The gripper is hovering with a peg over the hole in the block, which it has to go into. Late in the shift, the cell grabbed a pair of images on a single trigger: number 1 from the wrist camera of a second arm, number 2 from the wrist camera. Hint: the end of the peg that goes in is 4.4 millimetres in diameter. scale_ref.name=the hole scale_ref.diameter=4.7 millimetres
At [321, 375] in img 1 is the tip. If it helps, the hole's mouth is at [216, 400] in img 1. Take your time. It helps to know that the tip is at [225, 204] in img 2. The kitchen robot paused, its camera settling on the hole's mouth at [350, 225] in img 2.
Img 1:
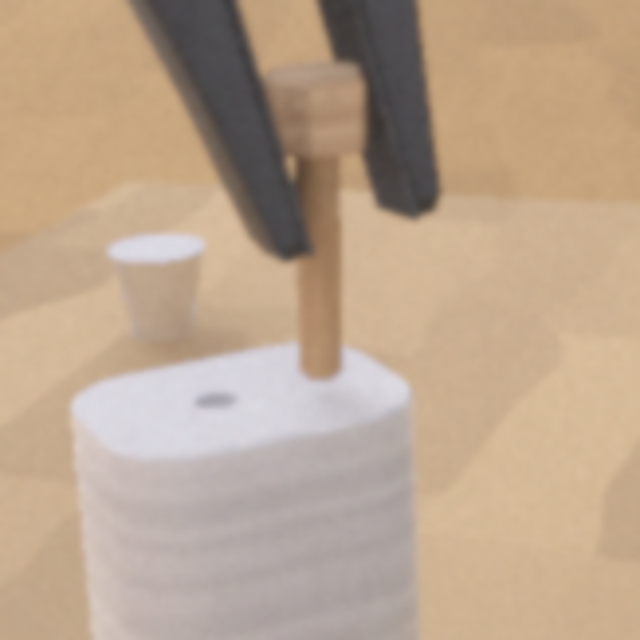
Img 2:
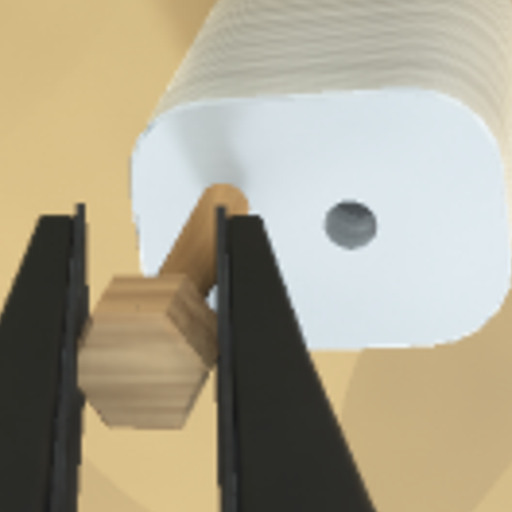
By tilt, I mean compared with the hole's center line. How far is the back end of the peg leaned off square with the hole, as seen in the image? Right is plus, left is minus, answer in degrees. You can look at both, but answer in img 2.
-1.7°
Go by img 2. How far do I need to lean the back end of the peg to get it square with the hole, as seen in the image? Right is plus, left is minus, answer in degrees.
1.7°
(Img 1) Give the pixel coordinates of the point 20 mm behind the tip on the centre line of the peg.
[317, 185]
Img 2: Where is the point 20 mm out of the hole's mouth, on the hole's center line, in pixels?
[318, 337]
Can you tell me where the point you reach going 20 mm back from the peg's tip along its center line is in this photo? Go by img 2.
[171, 306]
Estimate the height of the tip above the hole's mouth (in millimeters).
2
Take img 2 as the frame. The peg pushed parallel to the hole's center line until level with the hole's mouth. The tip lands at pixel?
[229, 195]
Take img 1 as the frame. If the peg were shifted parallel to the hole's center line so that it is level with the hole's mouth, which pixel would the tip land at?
[321, 391]
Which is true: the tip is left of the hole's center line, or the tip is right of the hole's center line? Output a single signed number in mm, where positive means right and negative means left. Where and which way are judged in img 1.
11
